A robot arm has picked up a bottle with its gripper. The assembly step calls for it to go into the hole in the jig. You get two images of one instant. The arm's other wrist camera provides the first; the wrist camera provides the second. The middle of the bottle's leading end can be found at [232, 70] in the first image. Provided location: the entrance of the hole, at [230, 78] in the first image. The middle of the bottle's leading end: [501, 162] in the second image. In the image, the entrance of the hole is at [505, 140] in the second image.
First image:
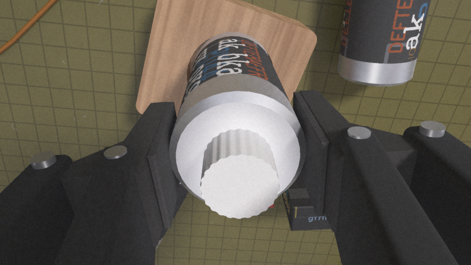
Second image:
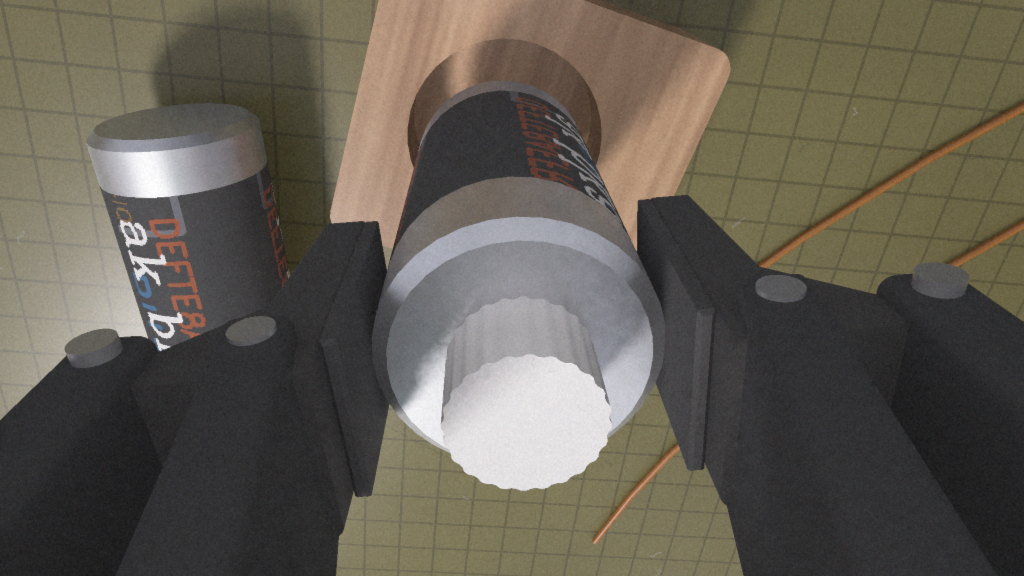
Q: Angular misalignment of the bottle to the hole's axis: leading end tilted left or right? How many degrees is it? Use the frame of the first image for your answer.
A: 0°
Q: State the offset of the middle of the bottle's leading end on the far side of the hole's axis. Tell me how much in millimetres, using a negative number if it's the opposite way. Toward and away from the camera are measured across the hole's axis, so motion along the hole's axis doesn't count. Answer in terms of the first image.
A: -4
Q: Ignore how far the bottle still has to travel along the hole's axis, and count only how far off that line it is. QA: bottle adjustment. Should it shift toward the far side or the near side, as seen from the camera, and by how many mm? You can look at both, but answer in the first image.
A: Far side, 4 mm
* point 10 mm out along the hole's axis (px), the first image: [231, 85]
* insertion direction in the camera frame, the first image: [-0.03, -0.47, 0.88]
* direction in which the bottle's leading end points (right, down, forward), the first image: [-0.03, -0.47, 0.88]
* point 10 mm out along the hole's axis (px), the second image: [506, 154]
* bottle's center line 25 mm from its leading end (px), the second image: [505, 203]
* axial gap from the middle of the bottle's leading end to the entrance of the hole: 2 mm
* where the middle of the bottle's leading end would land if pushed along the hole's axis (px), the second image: [501, 160]
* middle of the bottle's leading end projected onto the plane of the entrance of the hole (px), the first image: [232, 69]
